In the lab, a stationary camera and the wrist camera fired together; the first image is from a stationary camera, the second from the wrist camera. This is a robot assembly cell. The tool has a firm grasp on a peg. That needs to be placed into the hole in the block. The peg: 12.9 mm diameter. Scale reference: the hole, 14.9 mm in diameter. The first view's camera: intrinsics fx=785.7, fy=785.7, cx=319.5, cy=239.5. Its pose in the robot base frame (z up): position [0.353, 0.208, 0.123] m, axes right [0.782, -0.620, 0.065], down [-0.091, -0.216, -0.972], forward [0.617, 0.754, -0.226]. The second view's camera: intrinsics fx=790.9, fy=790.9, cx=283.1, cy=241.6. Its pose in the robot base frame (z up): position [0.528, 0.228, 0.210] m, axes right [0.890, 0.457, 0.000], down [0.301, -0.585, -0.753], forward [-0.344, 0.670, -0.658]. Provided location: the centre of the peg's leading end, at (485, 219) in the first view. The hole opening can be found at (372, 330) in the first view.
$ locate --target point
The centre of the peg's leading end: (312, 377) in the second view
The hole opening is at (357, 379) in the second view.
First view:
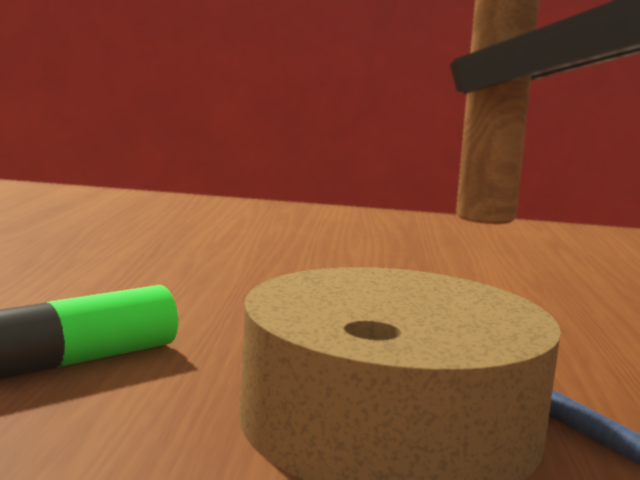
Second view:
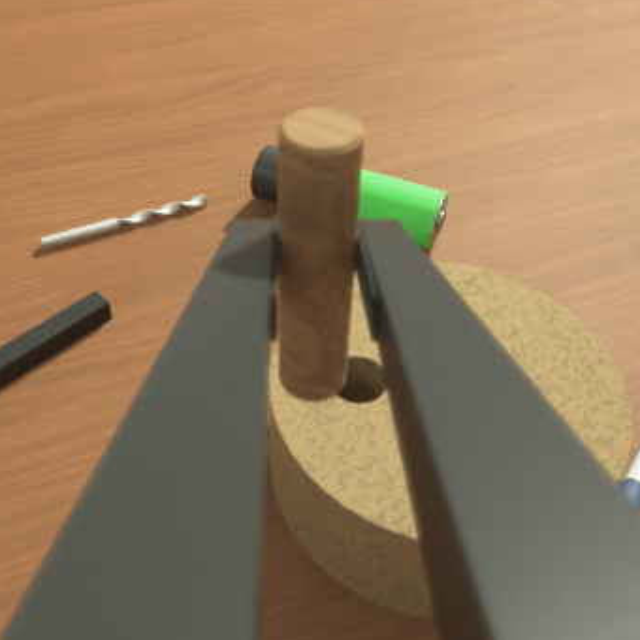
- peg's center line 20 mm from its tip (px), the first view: (494, 127)
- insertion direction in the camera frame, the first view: [-0.06, 0.97, 0.23]
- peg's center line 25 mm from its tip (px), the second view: (315, 282)
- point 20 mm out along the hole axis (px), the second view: (363, 324)
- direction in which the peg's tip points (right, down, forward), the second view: [0.00, 0.76, 0.65]
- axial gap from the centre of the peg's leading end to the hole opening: 35.6 mm
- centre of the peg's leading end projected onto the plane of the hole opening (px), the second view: (308, 480)
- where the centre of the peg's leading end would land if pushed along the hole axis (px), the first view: (468, 370)
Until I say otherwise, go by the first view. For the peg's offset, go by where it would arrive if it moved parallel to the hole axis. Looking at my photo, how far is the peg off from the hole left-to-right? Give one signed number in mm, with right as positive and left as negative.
+24.0 mm
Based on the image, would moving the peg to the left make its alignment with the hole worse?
No
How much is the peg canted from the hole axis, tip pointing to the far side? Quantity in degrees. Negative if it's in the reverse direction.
0
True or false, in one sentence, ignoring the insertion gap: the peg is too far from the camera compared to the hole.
False, it is not too far from the camera.
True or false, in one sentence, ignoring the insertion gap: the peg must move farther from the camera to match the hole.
True, it must move farther from the camera.
